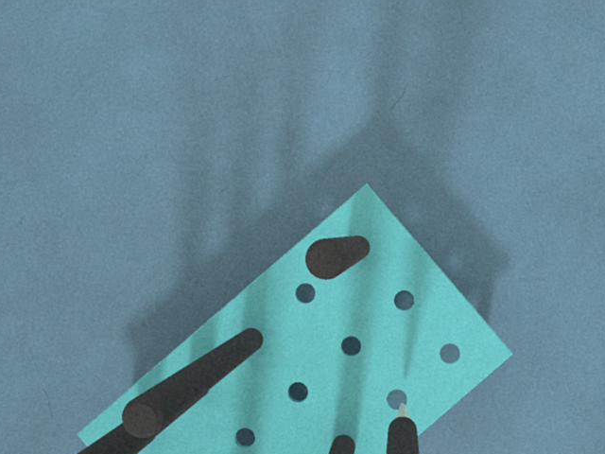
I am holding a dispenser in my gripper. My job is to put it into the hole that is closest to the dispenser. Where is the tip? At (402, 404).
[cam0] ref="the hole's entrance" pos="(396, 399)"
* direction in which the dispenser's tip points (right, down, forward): [0.00, 0.05, 1.00]
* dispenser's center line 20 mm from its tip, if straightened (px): (402, 428)
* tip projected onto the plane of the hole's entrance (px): (402, 398)
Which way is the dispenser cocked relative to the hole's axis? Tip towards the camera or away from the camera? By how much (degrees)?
3 deg away
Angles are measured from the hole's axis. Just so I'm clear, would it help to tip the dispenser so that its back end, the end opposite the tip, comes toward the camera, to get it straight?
No
